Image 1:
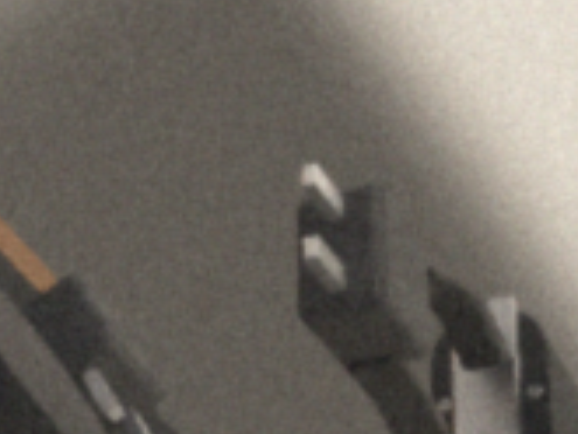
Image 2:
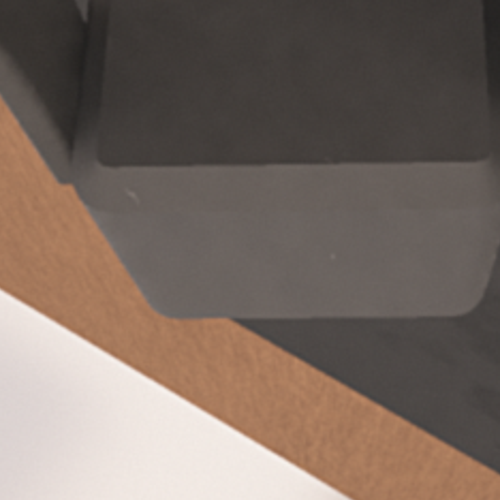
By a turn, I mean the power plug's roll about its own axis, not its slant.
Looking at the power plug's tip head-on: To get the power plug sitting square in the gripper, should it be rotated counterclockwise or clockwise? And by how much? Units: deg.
clockwise, 2 degrees
